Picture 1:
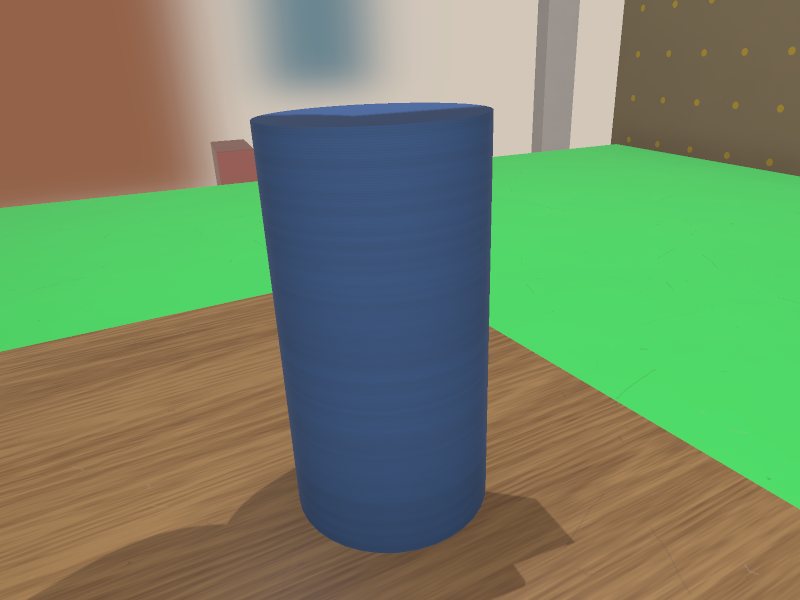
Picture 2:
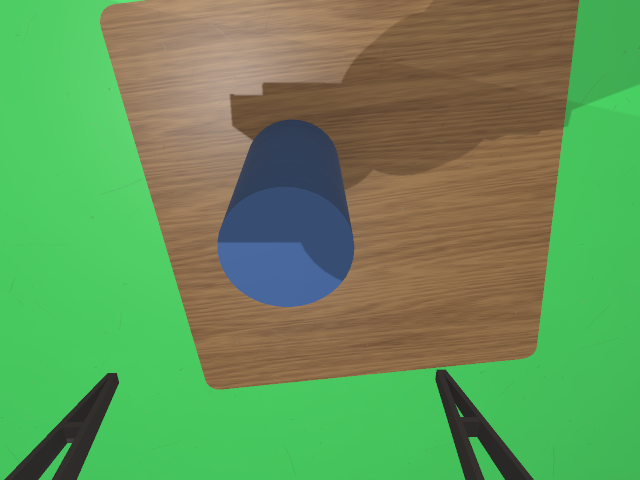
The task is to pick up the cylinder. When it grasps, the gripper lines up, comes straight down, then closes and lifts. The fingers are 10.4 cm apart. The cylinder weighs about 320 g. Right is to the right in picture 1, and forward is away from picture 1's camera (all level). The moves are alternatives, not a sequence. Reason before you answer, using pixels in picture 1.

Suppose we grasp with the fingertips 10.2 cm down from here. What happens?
Open fingertips: (180, 246) and (524, 198)
Their height above the table: 8.8 cm
Way in: clear.
The fingers overlap it by 3.0 cm from their tips.
Width at the pads: 6.0 cm
Once gripped, the pads press on it about 5° from head-on.
Weight: about 320 g
Center of mass: (383, 320), 0.8 cm horizontally from the middle of where it's gripped
The pads can hold that.
Answer: It's held firmly, and lifts cleanly.

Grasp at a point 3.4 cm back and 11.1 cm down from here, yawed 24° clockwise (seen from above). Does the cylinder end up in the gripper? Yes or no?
Open fingertips: (153, 298) and (582, 289)
Their height above the table: 7.9 cm
Way in: clear.
The fingers overlap it by 3.9 cm from their tips.
They meet a corner or a slope.
That's too steep for friction to hold.
Answer: No

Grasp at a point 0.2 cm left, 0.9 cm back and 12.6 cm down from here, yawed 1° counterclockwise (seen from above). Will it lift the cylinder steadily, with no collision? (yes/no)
Open fingertips: (180, 347) and (519, 278)
Their height above the table: 6.4 cm
Way in: clear.
The fingers overlap it by 5.4 cm from their tips.
Width at the pads: 6.2 cm
Once gripped, the pads press on it head-on.
Weight: about 320 g
Center of mass: (383, 320), 0.3 cm horizontally from the middle of where it's gripped
The pads can hold that.
Answer: yes

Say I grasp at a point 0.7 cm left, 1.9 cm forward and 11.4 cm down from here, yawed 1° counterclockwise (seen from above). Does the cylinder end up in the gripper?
Open fingertips: (185, 265) and (490, 218)
Their height above the table: 7.7 cm
Way in: clear.
The fingers overlap it by 4.2 cm from their tips.
They meet a corner or a slope.
That's too steep for friction to hold.
Answer: No.
